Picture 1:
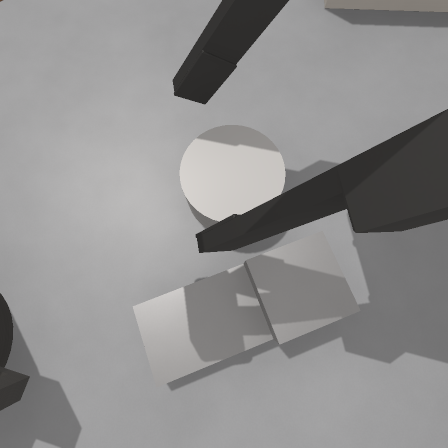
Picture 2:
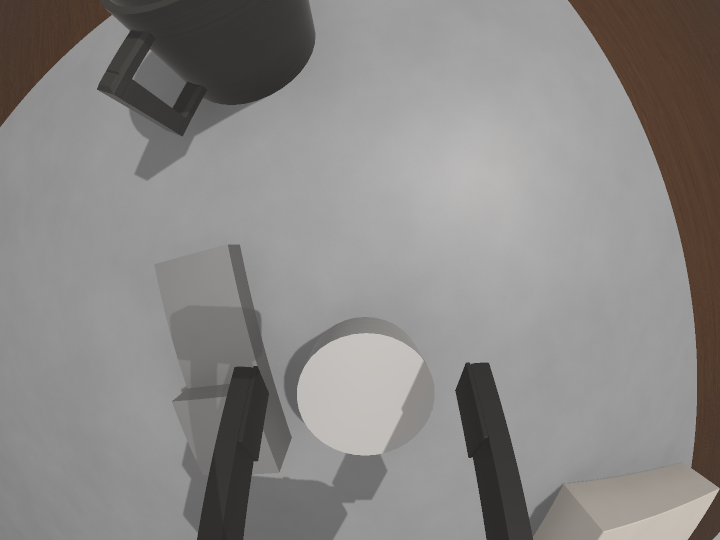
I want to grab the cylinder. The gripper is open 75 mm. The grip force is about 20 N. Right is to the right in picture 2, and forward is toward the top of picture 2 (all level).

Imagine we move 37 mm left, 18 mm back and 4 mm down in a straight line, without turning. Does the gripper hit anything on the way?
No.
